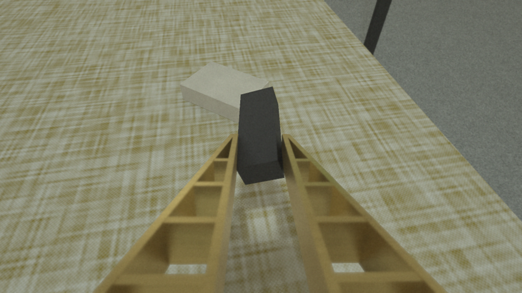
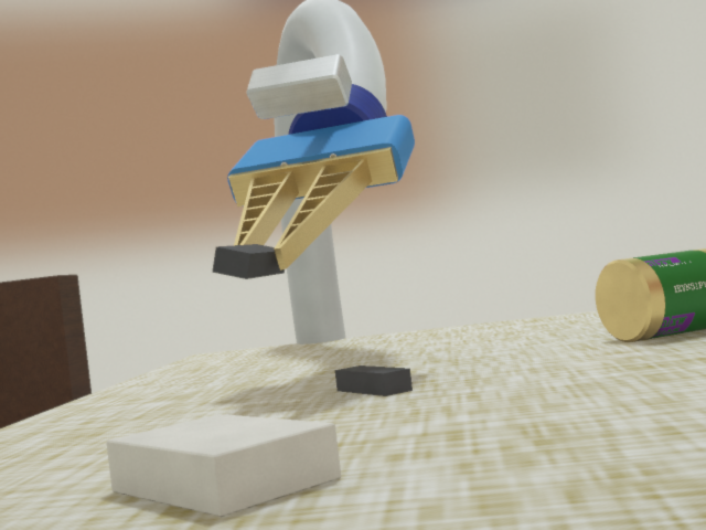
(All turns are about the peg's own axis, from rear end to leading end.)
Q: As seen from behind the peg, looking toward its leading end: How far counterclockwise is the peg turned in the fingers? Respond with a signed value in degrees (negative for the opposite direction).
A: 18
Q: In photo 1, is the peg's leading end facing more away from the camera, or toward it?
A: away
